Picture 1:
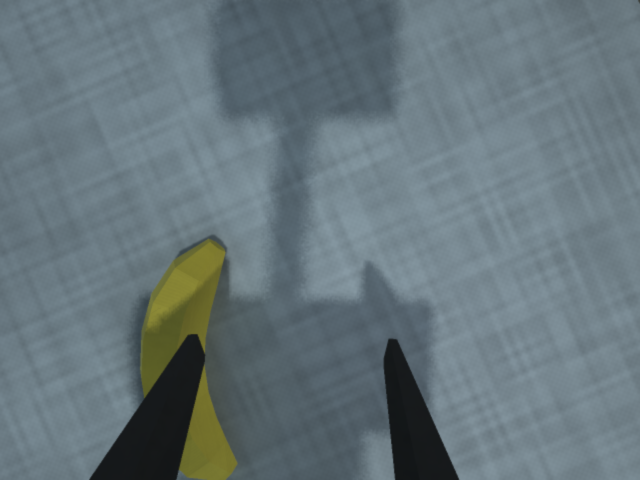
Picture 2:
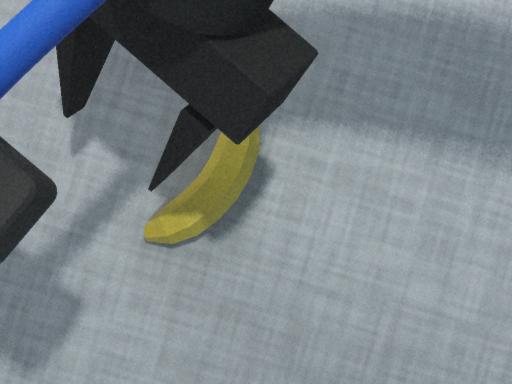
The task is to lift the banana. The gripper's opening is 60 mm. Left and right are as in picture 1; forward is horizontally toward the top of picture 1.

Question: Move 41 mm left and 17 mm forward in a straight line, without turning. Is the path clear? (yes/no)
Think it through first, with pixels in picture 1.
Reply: Path of the gripper's tip: (293, 346) to (169, 296)
Height above the table: 48 mm to 48 mm
Nothing is in the way.
Answer: yes
